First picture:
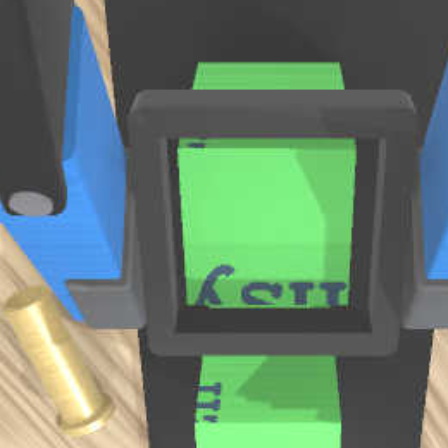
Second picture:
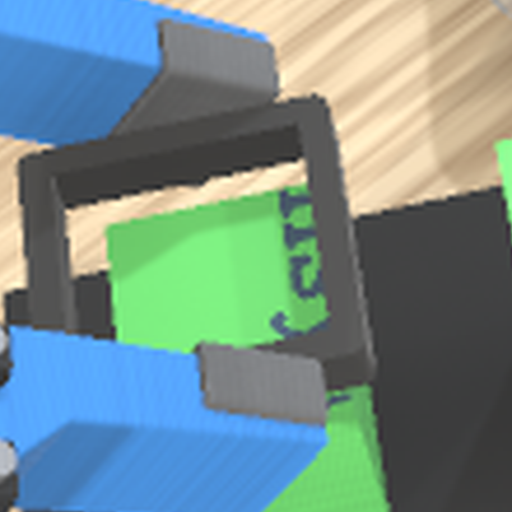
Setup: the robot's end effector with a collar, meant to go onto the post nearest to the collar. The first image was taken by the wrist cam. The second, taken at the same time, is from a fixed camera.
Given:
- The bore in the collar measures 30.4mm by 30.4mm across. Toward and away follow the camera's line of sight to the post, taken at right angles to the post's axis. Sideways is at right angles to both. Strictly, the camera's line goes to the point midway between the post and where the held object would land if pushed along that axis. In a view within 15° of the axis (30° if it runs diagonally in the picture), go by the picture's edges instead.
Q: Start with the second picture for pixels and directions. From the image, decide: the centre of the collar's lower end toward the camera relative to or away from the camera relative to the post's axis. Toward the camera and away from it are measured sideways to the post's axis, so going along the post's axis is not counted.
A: away
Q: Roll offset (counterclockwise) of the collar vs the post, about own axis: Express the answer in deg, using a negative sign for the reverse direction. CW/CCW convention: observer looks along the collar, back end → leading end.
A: 0
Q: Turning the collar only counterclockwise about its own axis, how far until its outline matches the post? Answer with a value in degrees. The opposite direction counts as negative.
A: 0
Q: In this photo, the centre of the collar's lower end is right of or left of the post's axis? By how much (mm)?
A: 1.9 mm left
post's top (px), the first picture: (267, 231)
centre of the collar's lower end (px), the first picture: (273, 219)
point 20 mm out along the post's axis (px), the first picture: (266, 295)
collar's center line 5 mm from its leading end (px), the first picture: (273, 233)
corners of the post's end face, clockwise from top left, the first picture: (177, 148), (356, 148), (347, 305), (187, 305)
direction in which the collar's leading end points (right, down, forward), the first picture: [0.00, -0.59, 0.81]
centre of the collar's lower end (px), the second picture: (200, 285)
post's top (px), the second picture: (218, 288)
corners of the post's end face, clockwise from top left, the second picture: (104, 225), (310, 181), (336, 354), (123, 401)
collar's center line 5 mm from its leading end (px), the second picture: (192, 263)
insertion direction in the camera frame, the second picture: [0.01, 0.61, 0.79]
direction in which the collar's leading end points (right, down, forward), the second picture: [0.00, 0.62, 0.79]
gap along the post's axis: 0.2 mm
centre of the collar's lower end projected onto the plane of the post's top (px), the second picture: (201, 286)
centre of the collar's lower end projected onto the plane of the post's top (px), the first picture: (273, 218)
